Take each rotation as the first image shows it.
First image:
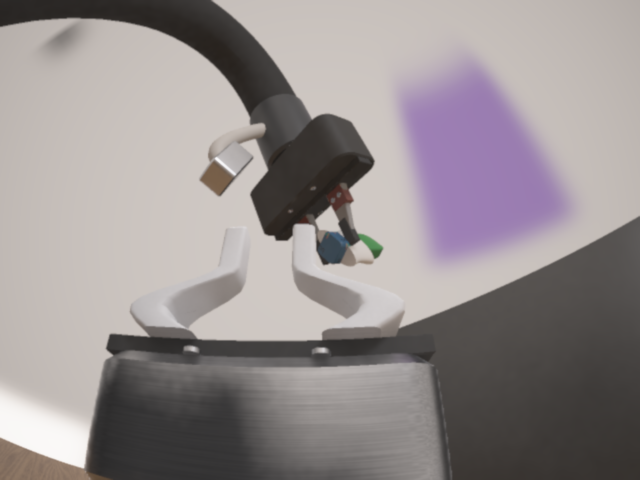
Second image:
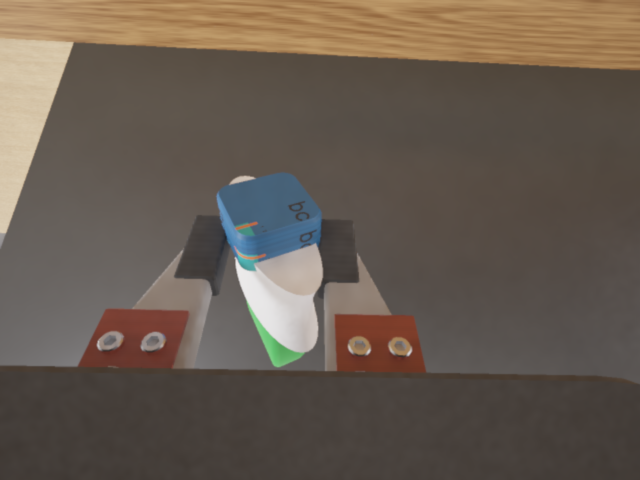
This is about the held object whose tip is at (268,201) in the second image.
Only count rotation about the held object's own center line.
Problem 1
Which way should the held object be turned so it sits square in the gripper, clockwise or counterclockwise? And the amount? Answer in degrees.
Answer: 27° clockwise

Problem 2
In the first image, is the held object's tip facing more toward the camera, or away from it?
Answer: toward

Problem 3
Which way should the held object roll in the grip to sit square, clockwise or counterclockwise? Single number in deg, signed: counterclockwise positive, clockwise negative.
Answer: -27
